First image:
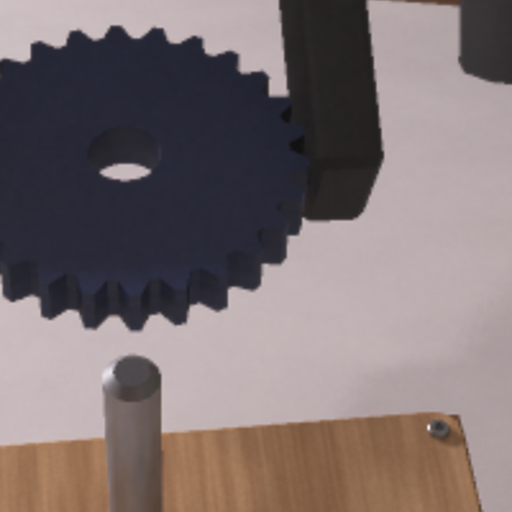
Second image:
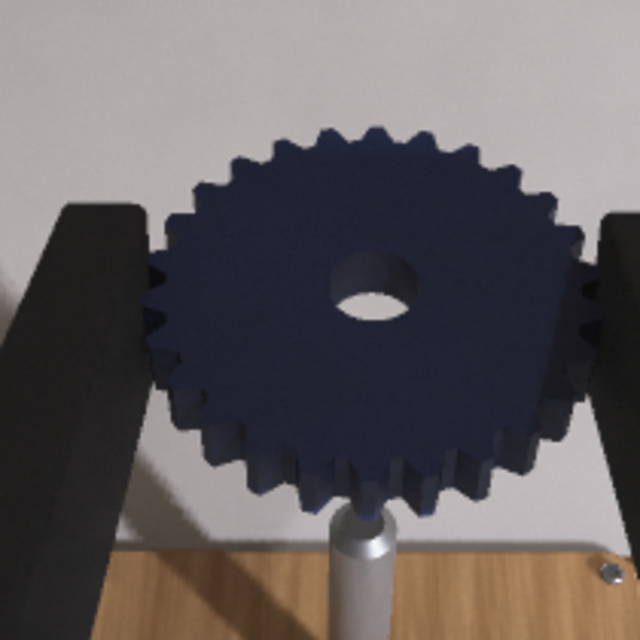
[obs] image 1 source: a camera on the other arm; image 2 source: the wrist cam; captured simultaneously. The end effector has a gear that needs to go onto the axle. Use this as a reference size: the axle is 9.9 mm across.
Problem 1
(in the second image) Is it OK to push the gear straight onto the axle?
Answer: Yes. It's lined up and straight, so slide it straight on.

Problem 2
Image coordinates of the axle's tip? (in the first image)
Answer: (131, 371)

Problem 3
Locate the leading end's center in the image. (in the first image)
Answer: (126, 189)

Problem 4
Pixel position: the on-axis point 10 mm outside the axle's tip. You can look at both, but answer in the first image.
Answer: (130, 334)

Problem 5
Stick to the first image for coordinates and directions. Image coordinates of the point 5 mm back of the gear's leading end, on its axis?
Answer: (125, 166)

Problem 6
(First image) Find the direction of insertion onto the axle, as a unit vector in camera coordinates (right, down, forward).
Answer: [-0.04, 0.57, 0.82]

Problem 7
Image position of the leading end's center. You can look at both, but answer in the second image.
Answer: (371, 327)

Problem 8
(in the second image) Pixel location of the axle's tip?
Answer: (363, 522)

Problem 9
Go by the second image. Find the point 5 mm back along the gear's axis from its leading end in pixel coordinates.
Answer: (372, 300)

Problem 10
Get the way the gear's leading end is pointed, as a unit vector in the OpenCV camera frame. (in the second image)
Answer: [-0.02, 0.65, 0.76]

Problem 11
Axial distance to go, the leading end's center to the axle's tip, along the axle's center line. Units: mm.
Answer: 44.4 mm

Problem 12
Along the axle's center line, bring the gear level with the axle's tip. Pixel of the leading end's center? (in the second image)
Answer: (363, 522)

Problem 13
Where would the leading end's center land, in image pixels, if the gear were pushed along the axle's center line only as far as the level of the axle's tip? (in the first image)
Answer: (131, 371)
